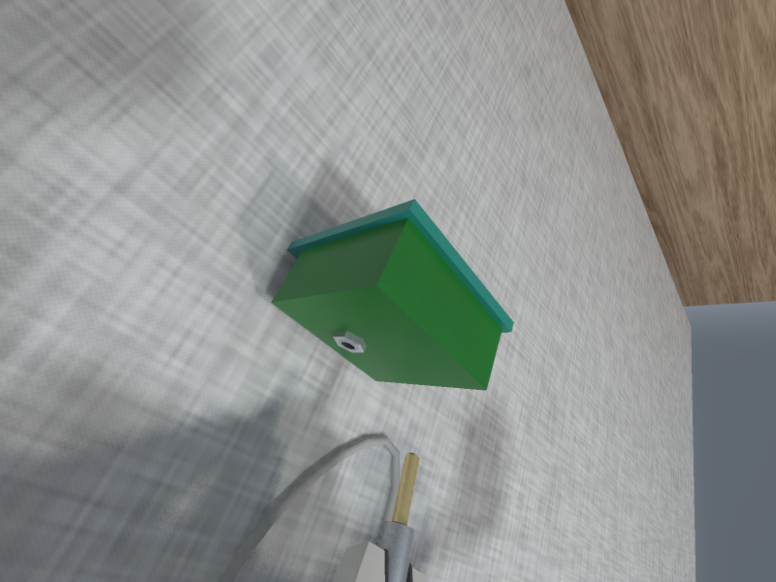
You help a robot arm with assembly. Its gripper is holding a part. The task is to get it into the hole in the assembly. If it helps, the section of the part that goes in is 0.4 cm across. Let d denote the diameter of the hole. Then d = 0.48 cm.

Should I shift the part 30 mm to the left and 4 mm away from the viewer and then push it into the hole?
No. Swing the part's back end 6 degrees to the left and 10 degrees away from the viewer, pivoting on its tip. Then make that move, and slide it straight in.
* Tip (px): (413, 454)
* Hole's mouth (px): (348, 345)
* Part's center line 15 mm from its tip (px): (401, 513)
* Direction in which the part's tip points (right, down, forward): [0.24, -0.74, 0.63]
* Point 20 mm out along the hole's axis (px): (320, 403)
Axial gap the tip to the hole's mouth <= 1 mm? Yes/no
No
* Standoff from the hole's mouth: 24 mm
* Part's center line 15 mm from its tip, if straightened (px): (394, 512)
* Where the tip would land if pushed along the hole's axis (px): (438, 378)
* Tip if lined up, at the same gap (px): (315, 415)
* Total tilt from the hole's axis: 11 degrees
